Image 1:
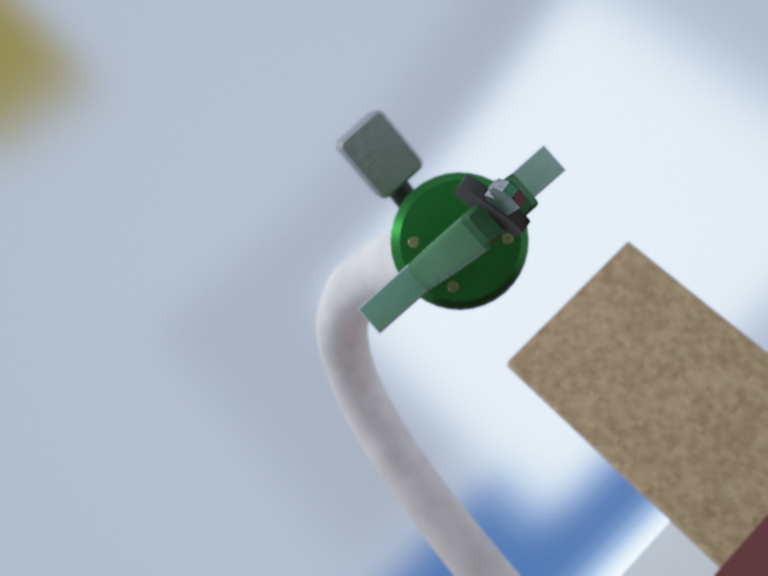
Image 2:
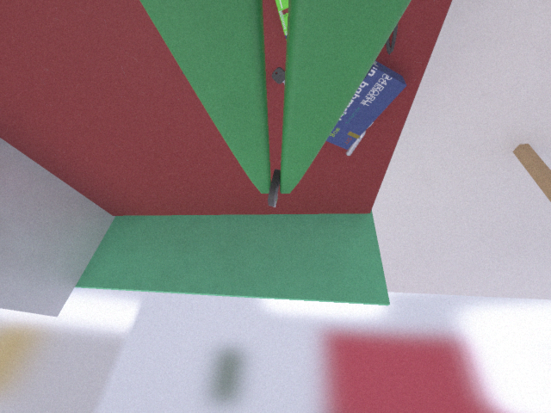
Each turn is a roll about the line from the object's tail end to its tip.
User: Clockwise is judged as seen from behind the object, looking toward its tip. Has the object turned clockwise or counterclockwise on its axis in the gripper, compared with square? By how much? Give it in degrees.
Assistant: Clockwise, 12°
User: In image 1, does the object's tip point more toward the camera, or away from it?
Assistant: Toward
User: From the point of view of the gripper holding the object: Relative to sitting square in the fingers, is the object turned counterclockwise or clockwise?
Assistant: Clockwise
